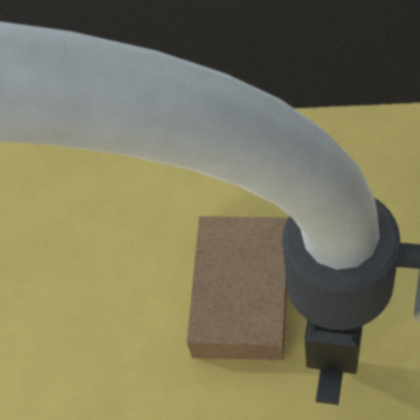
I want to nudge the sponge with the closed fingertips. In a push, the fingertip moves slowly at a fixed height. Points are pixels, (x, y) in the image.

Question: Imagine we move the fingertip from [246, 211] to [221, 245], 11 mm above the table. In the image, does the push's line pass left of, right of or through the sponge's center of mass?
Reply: Left of it

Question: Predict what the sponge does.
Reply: It slides, and turns counterclockwise by about 15° (seen from above).
